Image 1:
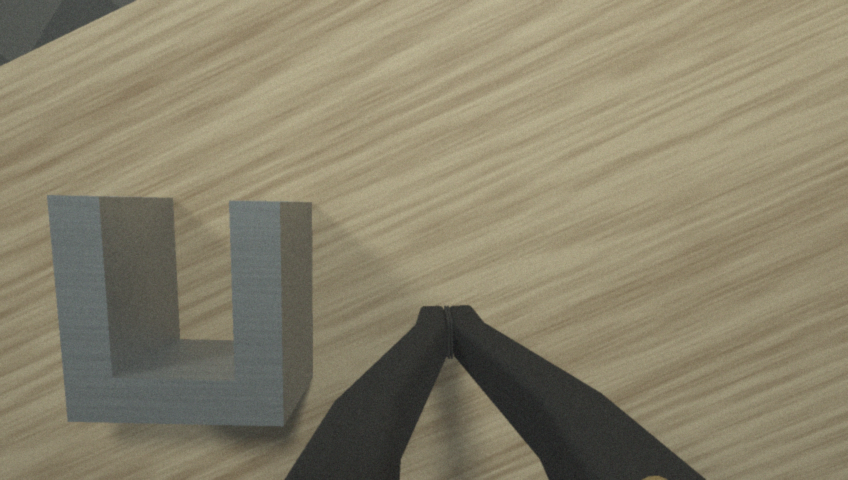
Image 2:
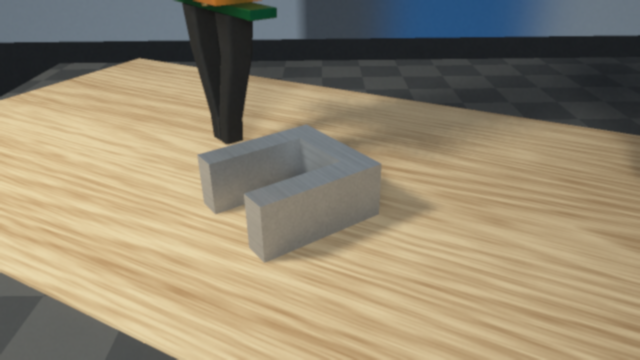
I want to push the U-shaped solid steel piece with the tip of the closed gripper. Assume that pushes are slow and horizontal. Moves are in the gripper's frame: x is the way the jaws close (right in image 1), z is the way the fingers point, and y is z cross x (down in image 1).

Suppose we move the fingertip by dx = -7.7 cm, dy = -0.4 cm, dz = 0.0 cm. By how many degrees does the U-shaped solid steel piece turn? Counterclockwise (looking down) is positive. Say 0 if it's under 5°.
0
